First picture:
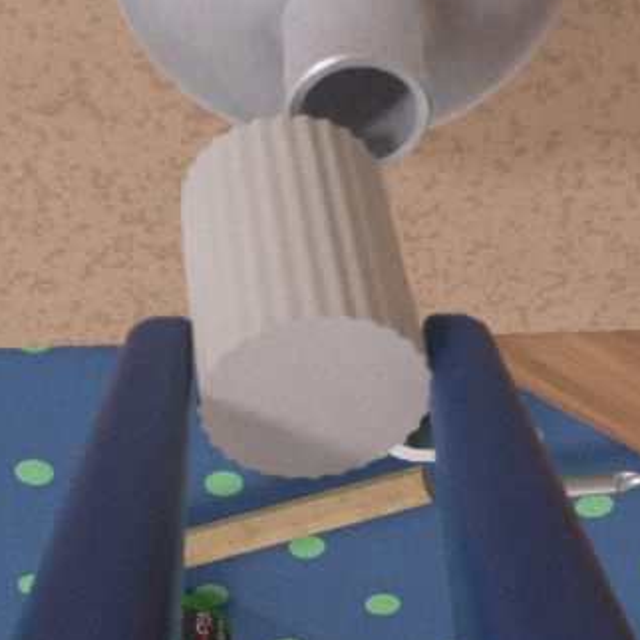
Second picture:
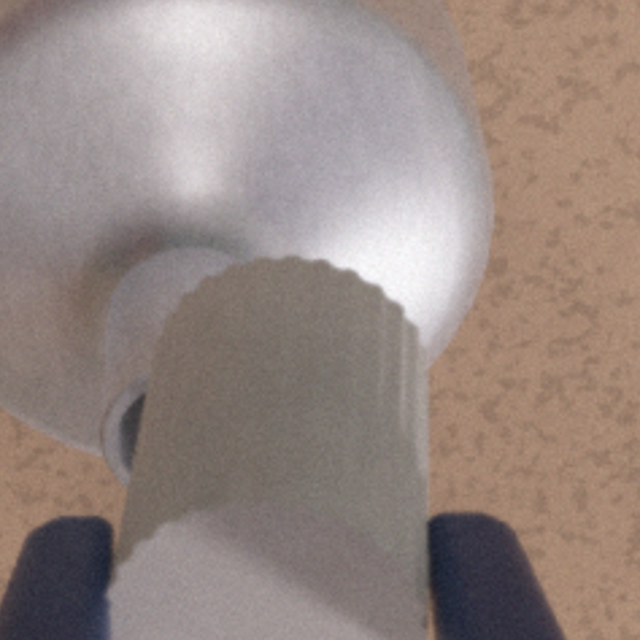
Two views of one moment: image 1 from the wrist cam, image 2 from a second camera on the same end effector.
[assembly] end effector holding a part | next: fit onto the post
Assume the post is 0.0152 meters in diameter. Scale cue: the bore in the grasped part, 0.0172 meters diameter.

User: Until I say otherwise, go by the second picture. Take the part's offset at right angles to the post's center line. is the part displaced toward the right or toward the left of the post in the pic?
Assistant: toward the right

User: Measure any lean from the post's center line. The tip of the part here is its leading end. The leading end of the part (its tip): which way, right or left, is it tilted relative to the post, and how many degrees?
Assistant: Right, 5°

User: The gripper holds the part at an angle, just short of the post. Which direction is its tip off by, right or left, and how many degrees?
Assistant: Right, 5 degrees

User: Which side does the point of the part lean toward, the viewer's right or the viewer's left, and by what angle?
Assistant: The viewer's right, 5°

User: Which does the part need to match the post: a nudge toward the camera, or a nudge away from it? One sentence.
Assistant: It needs a nudge away from the camera.

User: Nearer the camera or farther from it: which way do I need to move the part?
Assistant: Farther from it.

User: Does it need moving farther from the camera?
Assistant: Yes.
